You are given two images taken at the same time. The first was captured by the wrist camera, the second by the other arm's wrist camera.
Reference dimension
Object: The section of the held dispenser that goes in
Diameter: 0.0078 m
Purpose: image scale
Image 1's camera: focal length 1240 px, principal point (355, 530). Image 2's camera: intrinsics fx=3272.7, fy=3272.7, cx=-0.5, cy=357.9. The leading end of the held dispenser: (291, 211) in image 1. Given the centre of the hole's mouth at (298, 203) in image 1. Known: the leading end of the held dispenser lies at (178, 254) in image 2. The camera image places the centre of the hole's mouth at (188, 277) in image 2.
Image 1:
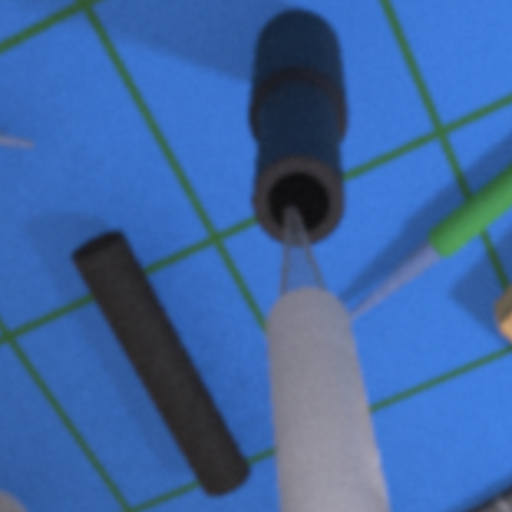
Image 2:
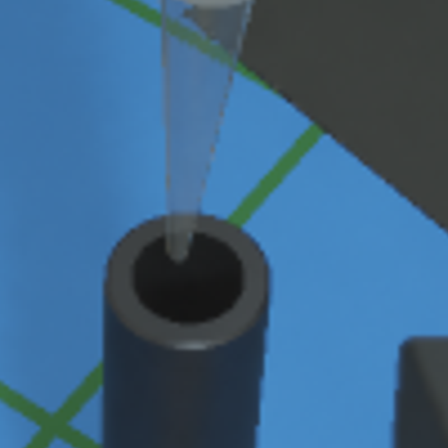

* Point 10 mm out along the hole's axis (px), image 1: (298, 226)
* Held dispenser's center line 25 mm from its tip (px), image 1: (300, 274)
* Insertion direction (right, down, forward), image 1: [-0.04, -0.56, 0.83]
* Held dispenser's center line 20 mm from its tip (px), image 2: (192, 120)
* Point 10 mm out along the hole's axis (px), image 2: (192, 209)
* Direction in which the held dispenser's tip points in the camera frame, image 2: [-0.01, 0.51, 0.86]
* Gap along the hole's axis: 2.3 mm
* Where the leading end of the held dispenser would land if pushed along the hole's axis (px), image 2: (177, 269)
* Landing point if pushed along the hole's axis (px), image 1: (291, 205)
